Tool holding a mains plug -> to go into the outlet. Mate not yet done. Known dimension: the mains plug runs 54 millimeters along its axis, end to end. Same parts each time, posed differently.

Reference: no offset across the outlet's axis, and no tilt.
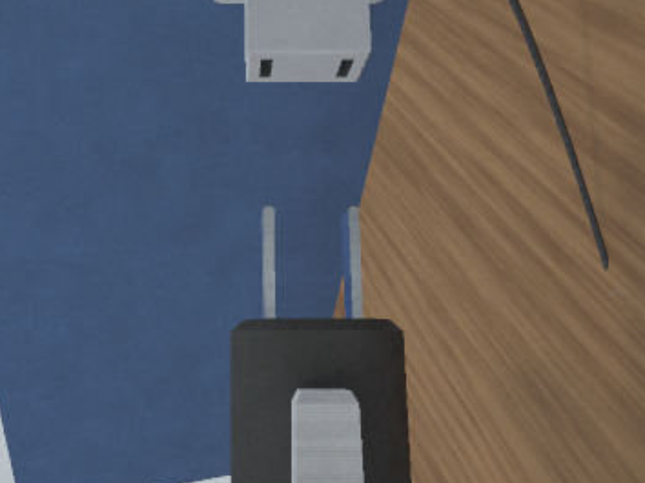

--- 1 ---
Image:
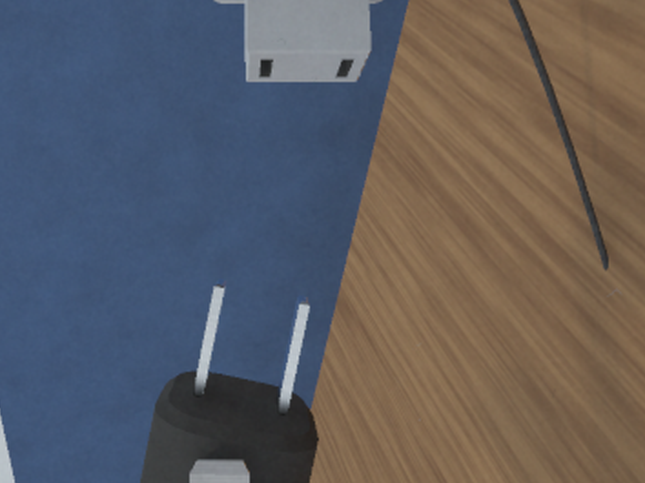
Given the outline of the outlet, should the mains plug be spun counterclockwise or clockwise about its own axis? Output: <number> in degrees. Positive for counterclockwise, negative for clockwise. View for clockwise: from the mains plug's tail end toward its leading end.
-1
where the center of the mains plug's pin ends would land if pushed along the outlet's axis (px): x=260, y=69
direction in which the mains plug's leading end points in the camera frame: [0.20, -0.98, -0.07]
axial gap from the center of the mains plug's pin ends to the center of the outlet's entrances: 35.8 mm

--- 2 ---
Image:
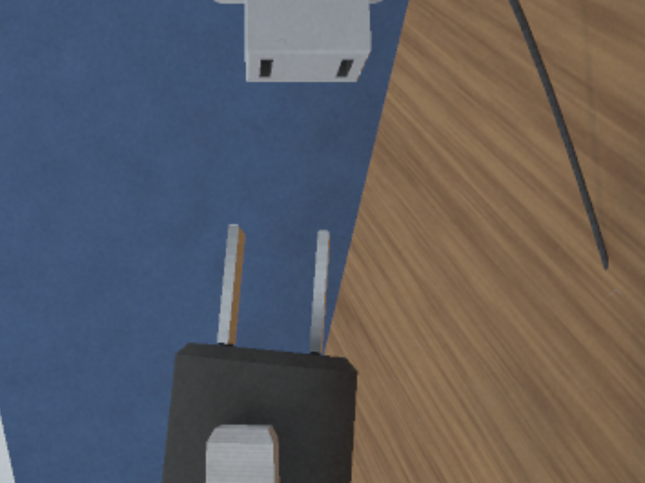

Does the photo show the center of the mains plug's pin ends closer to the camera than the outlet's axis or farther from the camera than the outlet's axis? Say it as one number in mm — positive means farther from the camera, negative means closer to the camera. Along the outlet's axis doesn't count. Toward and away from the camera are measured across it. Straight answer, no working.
-5.6

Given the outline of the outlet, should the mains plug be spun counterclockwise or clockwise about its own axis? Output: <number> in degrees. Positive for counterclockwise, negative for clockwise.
-10
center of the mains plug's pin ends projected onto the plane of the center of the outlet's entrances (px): x=277, y=53
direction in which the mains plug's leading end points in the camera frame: [0.09, -0.98, 0.17]
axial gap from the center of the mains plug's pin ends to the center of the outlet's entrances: 27.6 mm

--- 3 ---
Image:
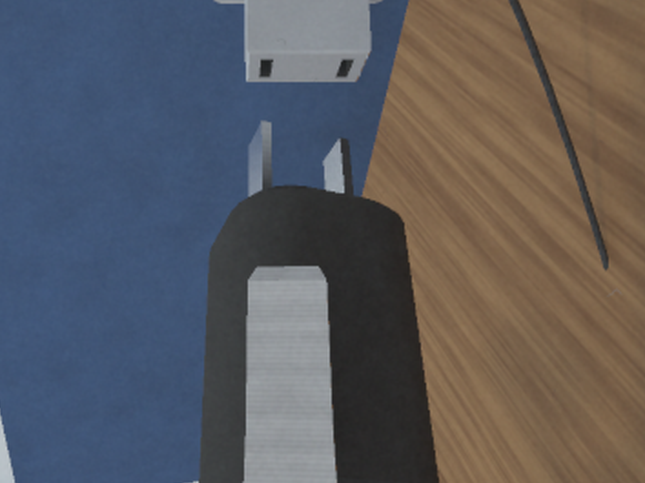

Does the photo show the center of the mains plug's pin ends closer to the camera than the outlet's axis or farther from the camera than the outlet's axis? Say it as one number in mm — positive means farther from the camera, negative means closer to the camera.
-0.9

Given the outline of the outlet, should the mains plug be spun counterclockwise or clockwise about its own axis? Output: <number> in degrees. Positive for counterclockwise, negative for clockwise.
16
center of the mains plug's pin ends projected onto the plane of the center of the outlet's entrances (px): x=296, y=66
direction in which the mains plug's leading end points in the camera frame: [0.02, -0.85, 0.52]
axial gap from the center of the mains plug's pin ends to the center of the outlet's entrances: 12.5 mm

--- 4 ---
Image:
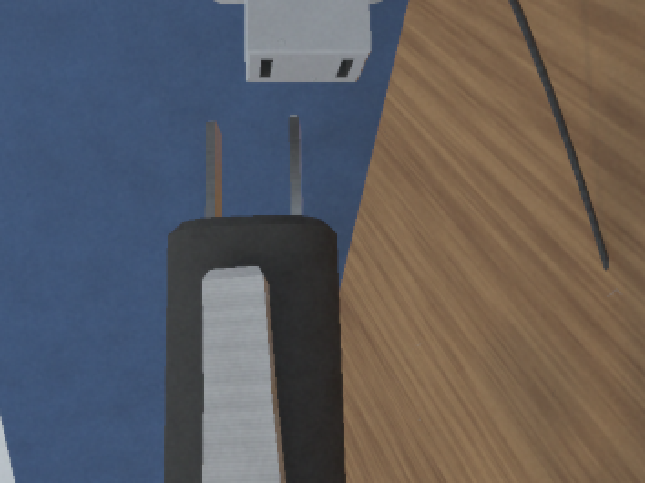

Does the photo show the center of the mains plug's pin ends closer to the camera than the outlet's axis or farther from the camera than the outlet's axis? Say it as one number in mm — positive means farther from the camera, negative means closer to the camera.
-2.1

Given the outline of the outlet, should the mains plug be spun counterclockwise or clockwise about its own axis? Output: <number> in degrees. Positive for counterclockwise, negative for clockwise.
-9
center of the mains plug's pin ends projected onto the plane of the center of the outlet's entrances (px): x=253, y=64
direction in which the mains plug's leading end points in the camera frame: [0.00, -0.98, 0.20]
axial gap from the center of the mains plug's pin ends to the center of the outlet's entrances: 9.9 mm

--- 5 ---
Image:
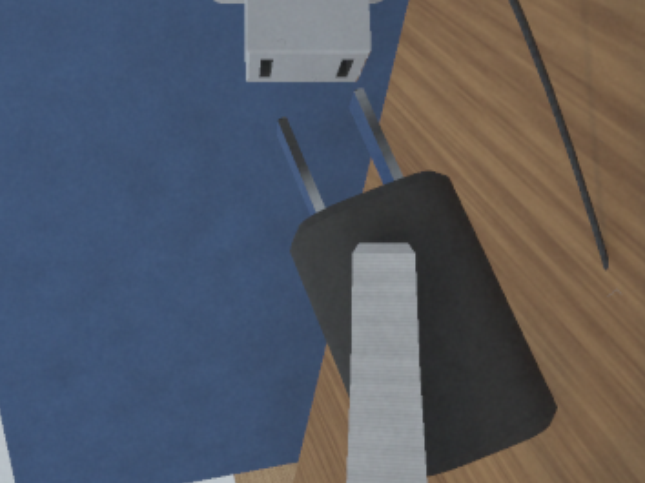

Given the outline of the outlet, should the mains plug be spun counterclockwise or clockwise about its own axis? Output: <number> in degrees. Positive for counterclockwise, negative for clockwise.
-2
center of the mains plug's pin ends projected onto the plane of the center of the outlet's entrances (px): x=316, y=68
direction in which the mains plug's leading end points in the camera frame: [-0.36, -0.91, 0.20]
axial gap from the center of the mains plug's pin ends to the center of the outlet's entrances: 7.1 mm

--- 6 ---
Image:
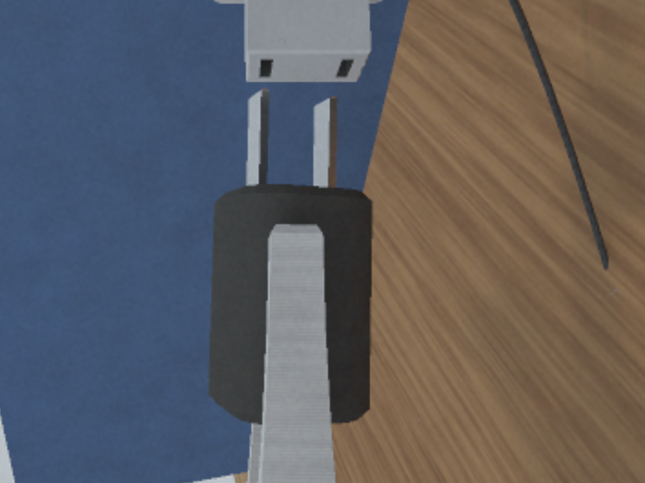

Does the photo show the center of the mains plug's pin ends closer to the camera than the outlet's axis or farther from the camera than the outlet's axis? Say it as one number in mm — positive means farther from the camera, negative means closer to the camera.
10.0

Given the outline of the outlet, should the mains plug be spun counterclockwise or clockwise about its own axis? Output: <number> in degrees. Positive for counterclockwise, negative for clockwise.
17
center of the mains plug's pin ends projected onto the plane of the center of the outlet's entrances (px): x=292, y=93
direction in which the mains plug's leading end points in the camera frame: [0.03, -1.00, 0.07]
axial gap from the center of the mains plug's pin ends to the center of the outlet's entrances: 0.6 mm

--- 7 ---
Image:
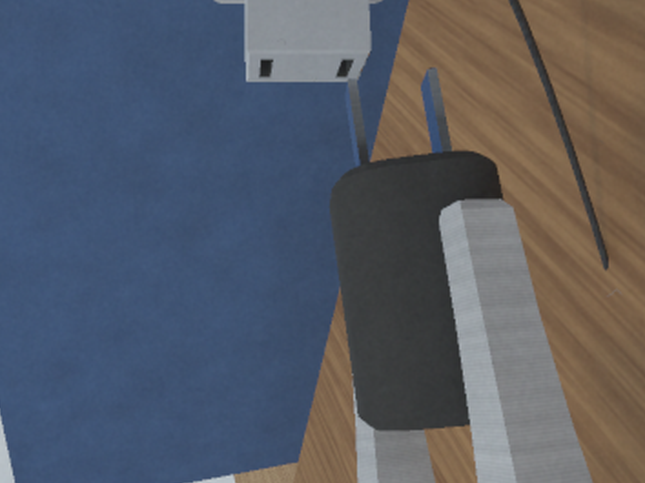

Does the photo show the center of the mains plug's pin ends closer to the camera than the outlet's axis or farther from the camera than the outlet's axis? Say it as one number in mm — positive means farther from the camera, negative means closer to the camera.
5.3

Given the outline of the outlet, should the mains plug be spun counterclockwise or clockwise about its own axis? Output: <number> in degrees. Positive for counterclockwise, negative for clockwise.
-6
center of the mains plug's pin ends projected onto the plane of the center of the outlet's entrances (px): x=388, y=75
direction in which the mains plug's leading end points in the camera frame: [-0.09, -0.96, 0.25]
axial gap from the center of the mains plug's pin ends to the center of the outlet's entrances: 0.9 mm
